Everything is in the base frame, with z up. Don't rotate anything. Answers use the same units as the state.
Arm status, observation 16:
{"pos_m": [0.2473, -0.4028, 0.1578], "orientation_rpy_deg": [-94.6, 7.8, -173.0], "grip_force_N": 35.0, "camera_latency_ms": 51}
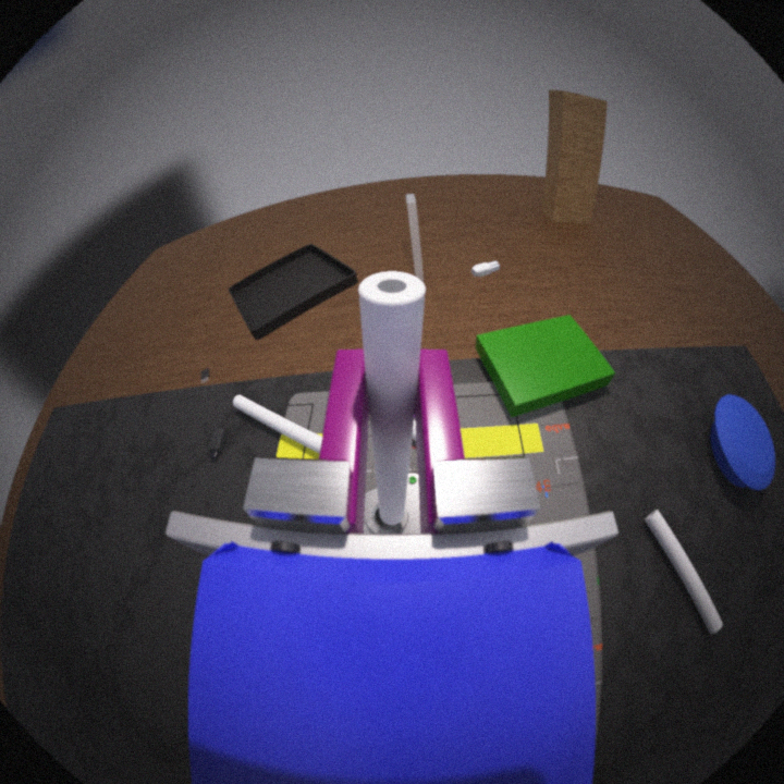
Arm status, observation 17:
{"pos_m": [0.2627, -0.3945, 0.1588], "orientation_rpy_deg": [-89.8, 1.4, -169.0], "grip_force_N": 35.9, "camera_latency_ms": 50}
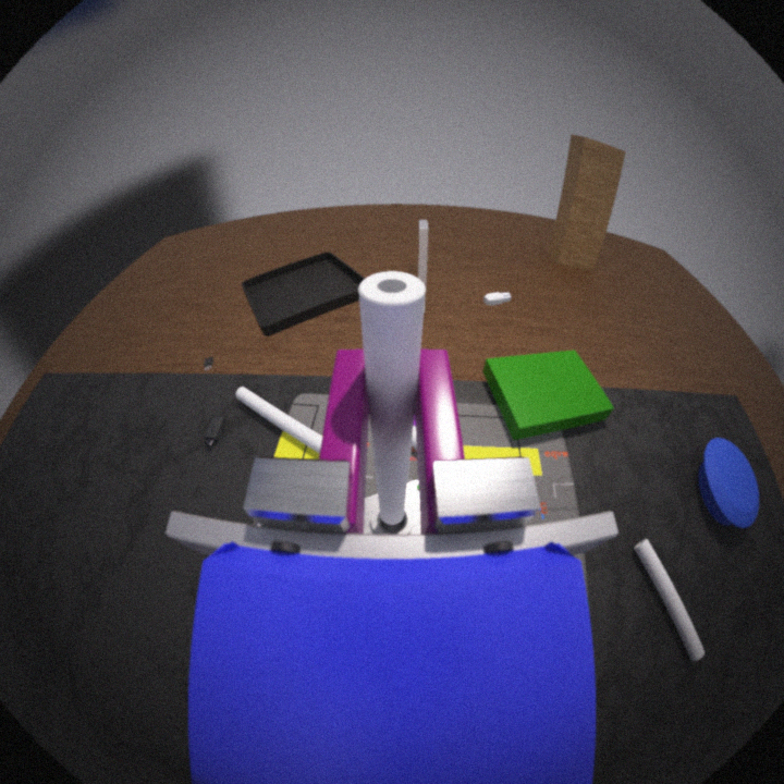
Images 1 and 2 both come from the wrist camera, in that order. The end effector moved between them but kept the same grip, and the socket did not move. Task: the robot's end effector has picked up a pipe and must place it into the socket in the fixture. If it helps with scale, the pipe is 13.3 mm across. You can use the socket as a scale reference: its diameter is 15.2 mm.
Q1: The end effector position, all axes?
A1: [0.2627, -0.3945, 0.1588]
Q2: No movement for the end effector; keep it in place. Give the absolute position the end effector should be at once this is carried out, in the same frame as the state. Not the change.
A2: [0.2627, -0.3945, 0.1588]
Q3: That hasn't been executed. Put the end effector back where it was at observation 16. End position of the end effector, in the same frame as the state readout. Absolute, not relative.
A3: [0.2473, -0.4028, 0.1578]
